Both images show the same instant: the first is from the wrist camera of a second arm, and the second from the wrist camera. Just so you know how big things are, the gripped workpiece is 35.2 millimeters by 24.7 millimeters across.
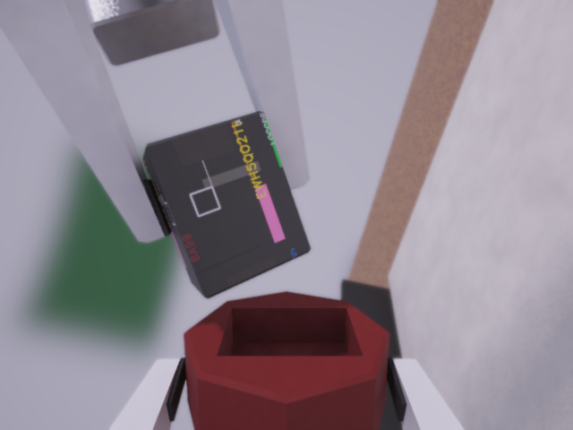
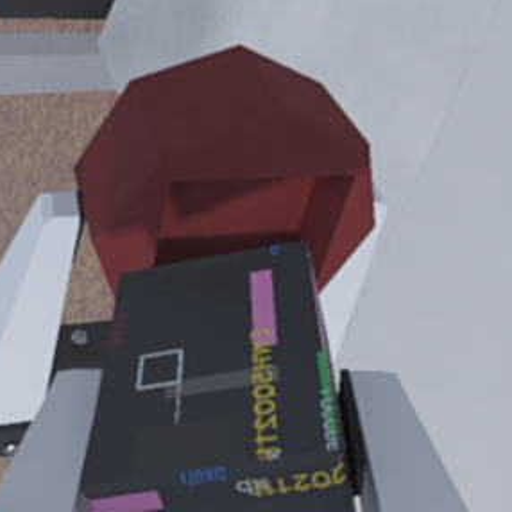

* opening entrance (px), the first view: (289, 329)
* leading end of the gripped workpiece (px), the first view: (249, 269)
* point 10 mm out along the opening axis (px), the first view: (289, 300)
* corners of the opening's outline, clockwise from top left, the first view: (231, 308), (346, 308), (363, 356), (216, 356)
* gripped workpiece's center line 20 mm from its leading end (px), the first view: (228, 211)
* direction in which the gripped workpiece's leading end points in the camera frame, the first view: [0.33, 0.93, 0.14]
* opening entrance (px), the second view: (250, 235)
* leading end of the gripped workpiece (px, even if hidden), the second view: (226, 303)
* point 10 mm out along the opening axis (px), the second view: (266, 268)
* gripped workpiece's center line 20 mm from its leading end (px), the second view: (226, 386)
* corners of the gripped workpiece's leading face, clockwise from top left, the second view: (126, 272), (301, 241), (322, 333), (158, 360)
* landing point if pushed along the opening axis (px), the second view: (197, 233)
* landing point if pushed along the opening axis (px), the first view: (251, 326)

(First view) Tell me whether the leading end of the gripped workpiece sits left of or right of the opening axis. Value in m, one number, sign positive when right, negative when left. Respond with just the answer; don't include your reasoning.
-0.0128

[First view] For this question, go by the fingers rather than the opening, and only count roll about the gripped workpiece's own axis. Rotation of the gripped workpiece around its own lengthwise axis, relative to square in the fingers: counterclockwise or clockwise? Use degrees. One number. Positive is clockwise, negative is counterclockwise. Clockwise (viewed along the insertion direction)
-12.7

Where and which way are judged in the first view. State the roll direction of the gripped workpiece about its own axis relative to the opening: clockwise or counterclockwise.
counterclockwise

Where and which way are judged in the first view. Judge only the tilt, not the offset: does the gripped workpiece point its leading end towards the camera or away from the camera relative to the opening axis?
towards

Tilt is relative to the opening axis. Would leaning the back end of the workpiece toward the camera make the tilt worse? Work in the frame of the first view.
No

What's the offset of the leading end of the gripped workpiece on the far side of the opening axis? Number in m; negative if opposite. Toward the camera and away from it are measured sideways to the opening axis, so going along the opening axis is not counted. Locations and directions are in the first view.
0.0023

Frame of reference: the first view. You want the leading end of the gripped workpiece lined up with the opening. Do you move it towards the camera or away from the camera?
towards

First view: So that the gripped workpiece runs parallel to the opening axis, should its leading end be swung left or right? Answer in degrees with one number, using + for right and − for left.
-19.0

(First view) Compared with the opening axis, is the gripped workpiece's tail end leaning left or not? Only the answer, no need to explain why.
yes

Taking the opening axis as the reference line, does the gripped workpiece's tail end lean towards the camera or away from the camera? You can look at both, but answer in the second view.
towards

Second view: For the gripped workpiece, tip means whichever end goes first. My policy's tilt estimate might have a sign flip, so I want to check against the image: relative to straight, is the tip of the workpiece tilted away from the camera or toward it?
The tip is tilted away from the camera.
